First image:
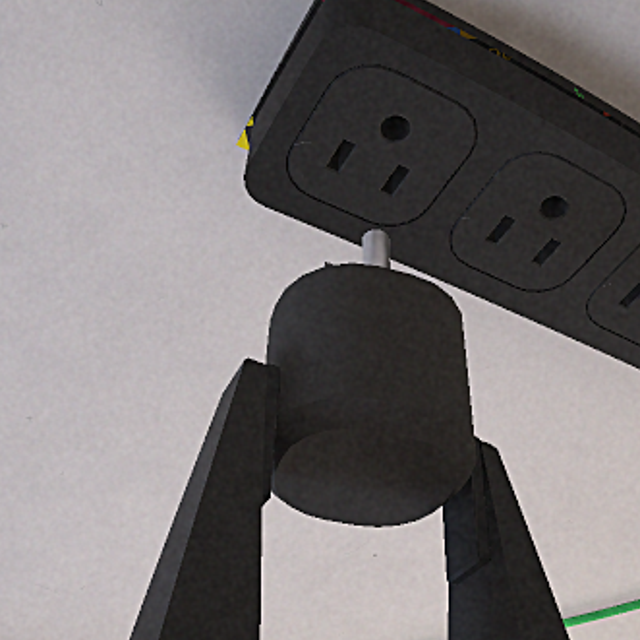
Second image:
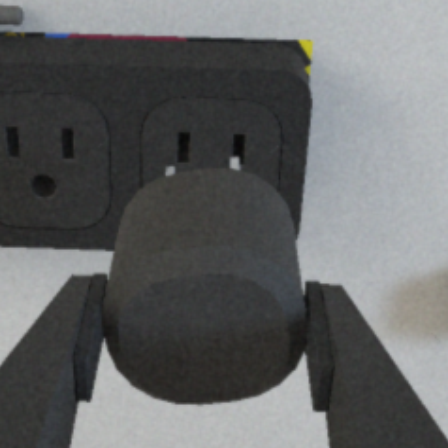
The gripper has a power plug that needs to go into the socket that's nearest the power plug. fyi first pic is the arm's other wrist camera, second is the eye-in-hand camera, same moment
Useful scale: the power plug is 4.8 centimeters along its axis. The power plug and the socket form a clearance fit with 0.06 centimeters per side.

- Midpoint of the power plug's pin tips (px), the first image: (365, 261)
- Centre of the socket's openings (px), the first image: (380, 150)
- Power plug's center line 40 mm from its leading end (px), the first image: (365, 439)
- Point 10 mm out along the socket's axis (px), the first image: (381, 179)
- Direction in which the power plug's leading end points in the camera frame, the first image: [0.00, -0.75, 0.66]
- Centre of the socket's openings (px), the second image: (210, 169)
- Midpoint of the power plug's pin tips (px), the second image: (208, 198)
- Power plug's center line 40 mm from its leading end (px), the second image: (204, 312)
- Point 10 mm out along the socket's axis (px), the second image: (209, 188)
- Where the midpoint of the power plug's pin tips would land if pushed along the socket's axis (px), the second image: (210, 143)
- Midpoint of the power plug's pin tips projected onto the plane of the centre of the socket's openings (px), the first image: (365, 173)
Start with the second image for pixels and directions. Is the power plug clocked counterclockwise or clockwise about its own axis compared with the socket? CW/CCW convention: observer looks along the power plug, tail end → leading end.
Counterclockwise
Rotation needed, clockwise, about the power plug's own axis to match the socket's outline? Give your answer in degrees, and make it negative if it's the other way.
10.8
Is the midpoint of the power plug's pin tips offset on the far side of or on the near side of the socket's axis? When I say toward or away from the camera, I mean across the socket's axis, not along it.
Near side
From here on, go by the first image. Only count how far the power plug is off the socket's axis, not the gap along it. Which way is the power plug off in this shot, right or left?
It's off to the left.
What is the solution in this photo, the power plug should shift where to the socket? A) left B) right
B
